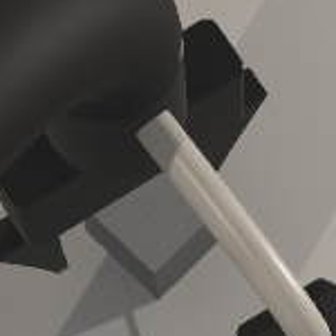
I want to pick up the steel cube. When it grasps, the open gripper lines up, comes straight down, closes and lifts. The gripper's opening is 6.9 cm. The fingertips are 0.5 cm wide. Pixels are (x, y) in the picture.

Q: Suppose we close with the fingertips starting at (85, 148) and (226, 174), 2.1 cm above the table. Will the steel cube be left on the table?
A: Yes
